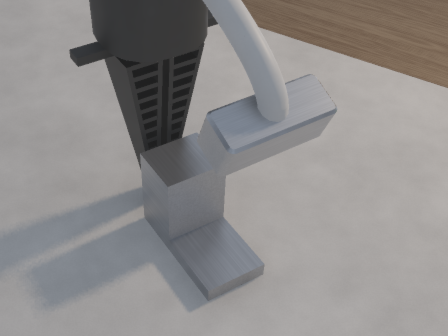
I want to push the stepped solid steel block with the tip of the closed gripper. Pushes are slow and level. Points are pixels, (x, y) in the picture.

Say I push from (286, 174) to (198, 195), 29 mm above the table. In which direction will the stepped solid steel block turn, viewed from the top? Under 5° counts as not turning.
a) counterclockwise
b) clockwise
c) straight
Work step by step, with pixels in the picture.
In the picture, it goes mostly left.
The center of mass is at (189, 204). Projected to the push's height, it's at (189, 197).
The push's line passes through the center of mass.
Pushing left, through the center of mass, slides it with almost no turn.
Answer: c
